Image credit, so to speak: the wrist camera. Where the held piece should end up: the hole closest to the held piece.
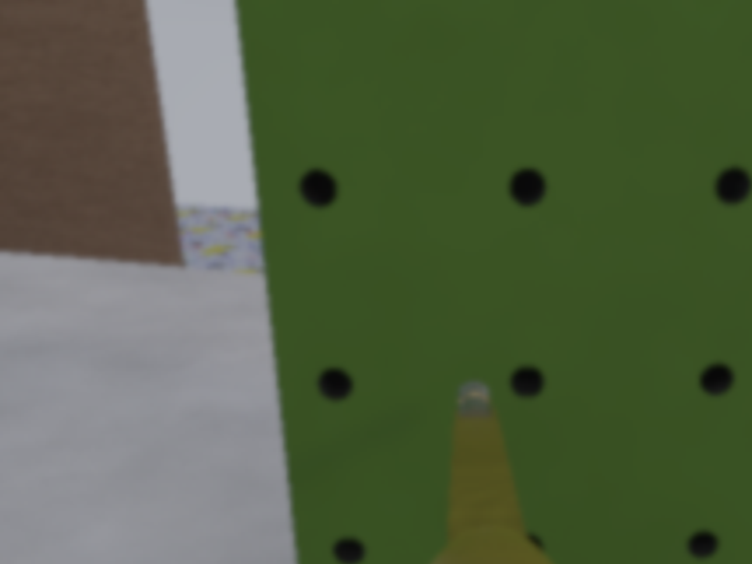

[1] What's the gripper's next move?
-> Tilt the held piece's back end 3 degrees left, pivoting on its leading end. Shift the held piece 7.6 mm right. Then push it straight in.
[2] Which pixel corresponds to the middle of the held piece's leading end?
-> (473, 396)
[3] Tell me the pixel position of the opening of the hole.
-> (527, 382)
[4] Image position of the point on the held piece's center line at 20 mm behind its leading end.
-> (478, 454)
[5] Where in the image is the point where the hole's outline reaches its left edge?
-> (509, 382)
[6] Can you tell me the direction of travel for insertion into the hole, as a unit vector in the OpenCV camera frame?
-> [-0.03, -0.37, 0.93]
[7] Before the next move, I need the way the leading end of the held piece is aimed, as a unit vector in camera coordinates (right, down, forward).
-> [-0.08, -0.34, 0.94]
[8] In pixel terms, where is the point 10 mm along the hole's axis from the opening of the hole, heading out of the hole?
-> (530, 408)
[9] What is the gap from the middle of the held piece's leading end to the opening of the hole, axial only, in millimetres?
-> 5.6
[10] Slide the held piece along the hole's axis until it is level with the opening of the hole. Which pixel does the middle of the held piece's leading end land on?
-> (474, 382)
